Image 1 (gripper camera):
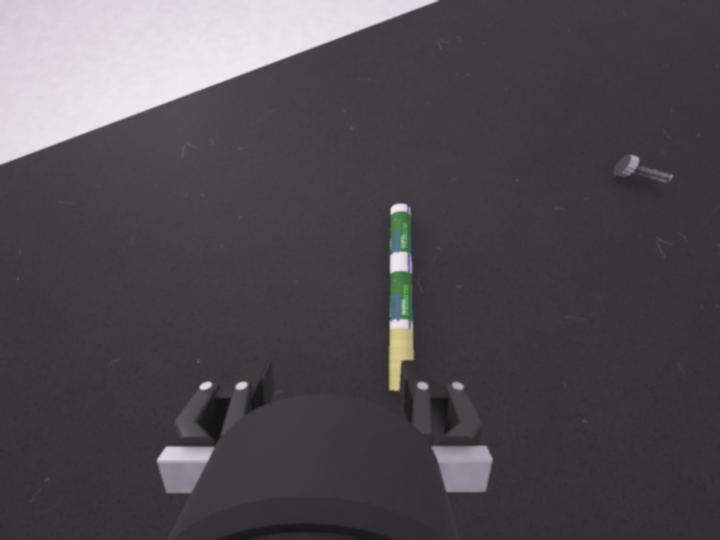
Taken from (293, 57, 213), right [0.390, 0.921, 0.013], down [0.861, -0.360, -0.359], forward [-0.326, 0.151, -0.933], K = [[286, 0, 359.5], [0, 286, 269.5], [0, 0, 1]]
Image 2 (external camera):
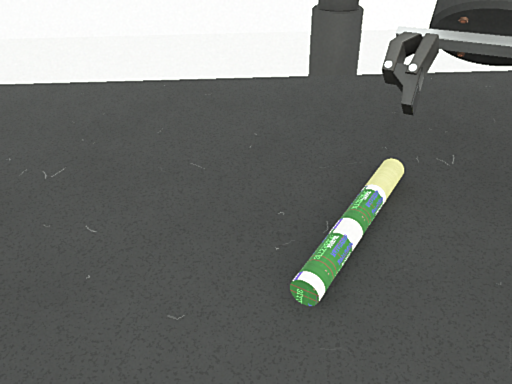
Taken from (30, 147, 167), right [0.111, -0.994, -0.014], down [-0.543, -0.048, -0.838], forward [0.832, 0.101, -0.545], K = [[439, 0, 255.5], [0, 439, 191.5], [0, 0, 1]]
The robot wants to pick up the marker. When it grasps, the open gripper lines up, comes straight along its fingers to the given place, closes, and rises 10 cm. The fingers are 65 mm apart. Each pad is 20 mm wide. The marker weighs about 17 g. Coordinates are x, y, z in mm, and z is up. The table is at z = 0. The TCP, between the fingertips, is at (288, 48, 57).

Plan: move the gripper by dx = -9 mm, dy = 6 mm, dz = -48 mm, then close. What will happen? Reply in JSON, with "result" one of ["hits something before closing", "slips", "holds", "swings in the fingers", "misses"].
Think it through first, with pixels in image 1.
Open fingertips: (296, 360) and (391, 361)
Their height above the table: 9 mm
Way in: a finger hits the marker at (403, 390).
Answer: {"result": "hits something before closing"}

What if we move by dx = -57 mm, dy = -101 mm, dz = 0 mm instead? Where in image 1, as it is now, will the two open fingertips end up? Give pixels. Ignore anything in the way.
(54, 349) and (179, 349)

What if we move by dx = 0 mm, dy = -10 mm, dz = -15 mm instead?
(263, 383) and (380, 383)

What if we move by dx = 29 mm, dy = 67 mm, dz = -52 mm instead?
(400, 377) and (495, 377)

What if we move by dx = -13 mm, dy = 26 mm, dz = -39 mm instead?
(320, 341) and (418, 341)

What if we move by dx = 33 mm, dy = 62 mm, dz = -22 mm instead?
(403, 387) and (515, 387)

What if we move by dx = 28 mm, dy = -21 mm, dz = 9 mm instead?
(238, 458) and (386, 457)

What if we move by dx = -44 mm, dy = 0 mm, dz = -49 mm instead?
(273, 317) and (363, 317)
